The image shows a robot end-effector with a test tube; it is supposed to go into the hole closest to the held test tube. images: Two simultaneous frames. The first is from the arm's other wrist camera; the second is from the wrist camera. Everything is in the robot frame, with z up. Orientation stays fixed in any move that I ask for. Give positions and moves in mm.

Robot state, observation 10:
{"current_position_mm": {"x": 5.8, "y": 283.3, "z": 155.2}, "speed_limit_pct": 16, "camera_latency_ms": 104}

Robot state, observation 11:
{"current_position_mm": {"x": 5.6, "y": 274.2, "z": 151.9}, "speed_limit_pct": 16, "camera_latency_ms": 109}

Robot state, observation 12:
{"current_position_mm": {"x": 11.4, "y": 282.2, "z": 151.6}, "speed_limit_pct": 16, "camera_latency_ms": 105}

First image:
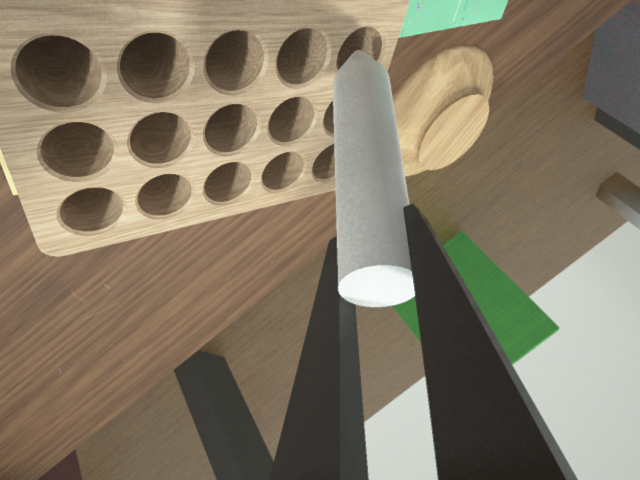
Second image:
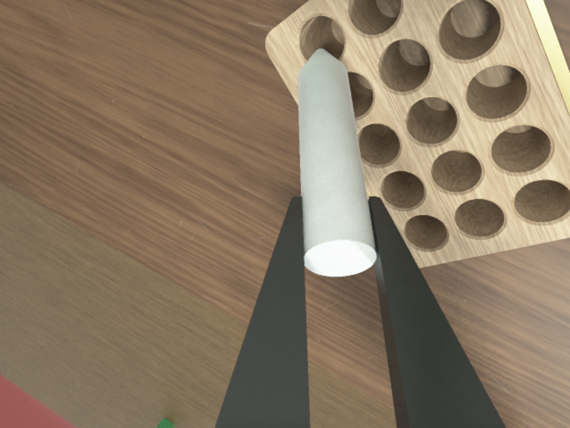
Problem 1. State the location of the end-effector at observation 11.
{"x": 5.6, "y": 274.2, "z": 151.9}
